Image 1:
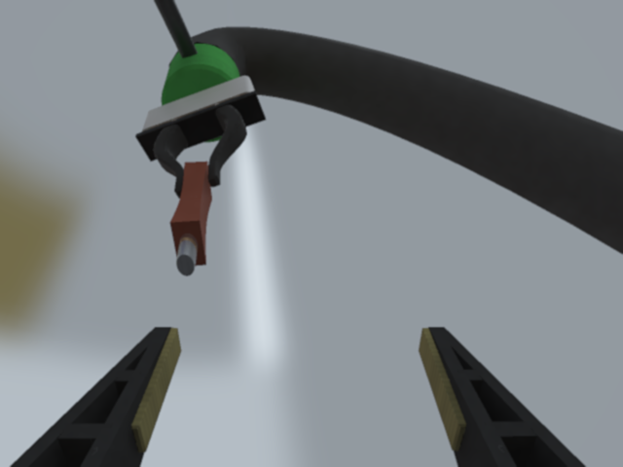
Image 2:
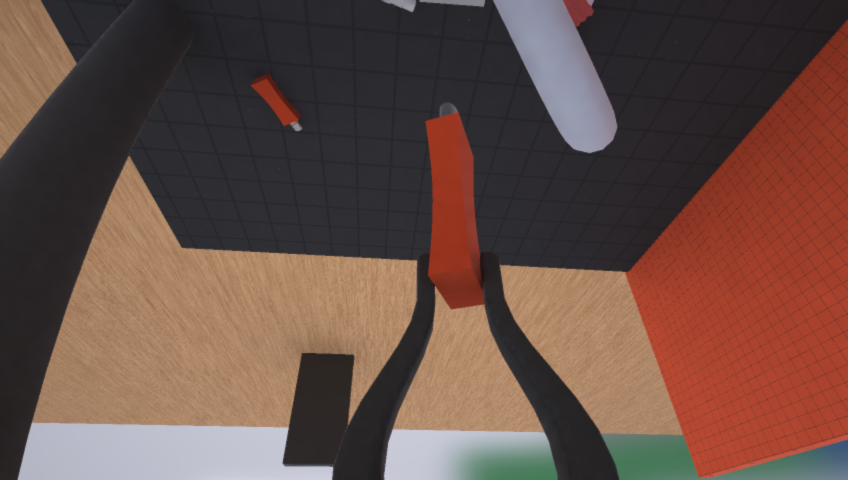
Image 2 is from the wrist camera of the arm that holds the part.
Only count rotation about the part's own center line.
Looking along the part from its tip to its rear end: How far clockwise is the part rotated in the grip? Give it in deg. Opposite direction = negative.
18
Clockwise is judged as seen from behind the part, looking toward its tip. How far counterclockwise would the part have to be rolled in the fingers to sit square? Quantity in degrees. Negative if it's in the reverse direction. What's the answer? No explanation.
-18
